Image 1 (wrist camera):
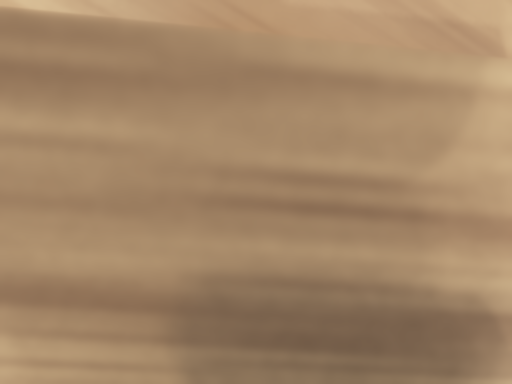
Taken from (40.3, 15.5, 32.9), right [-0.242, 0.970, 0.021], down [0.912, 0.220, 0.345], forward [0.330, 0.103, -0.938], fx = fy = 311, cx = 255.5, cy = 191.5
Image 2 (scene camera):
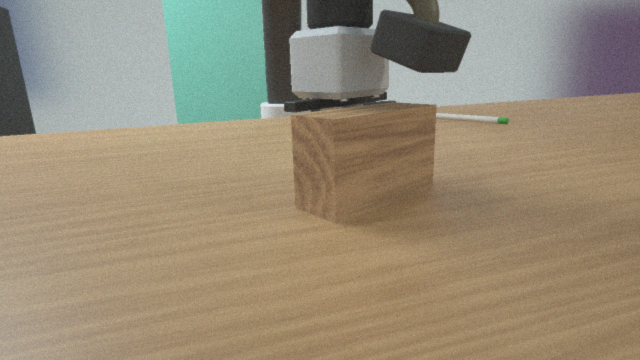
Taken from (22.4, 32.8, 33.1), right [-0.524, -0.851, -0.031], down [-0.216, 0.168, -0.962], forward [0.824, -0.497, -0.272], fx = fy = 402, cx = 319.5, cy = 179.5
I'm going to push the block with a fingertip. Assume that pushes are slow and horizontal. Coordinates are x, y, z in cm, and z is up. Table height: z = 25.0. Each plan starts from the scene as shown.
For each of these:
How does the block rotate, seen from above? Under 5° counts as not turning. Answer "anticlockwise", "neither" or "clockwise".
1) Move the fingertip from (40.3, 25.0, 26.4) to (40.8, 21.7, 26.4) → neither
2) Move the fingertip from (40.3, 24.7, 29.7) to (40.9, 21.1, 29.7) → neither
